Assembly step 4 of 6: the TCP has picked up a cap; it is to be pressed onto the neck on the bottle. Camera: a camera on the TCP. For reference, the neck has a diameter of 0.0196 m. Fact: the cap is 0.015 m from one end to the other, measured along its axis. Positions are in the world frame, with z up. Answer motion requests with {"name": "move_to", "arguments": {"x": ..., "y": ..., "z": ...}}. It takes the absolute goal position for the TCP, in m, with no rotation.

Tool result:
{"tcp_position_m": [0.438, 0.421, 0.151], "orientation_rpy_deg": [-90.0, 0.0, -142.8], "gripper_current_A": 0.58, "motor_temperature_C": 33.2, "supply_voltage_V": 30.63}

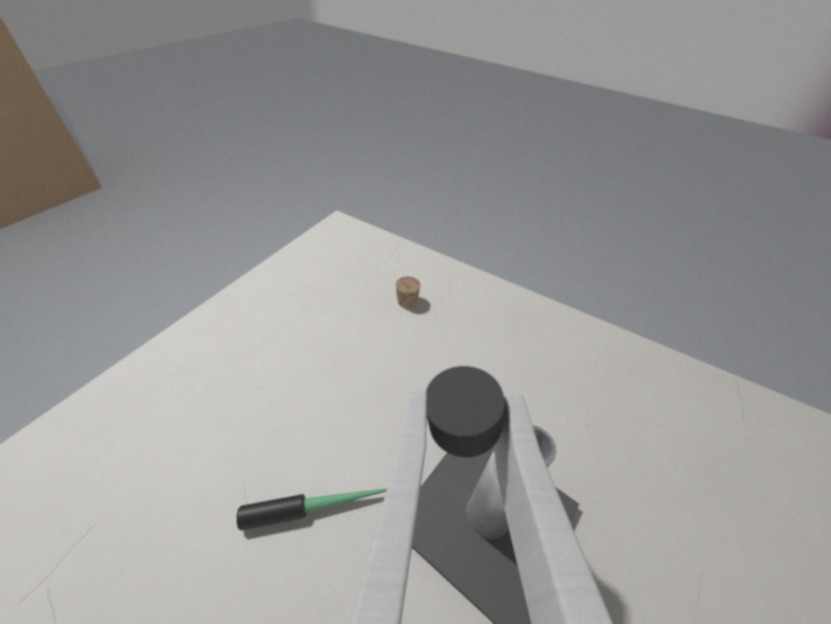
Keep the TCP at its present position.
{"name": "move_to", "arguments": {"x": 0.438, "y": 0.421, "z": 0.151}}
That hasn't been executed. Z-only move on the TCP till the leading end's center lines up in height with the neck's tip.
{"name": "move_to", "arguments": {"x": 0.438, "y": 0.421, "z": 0.109}}
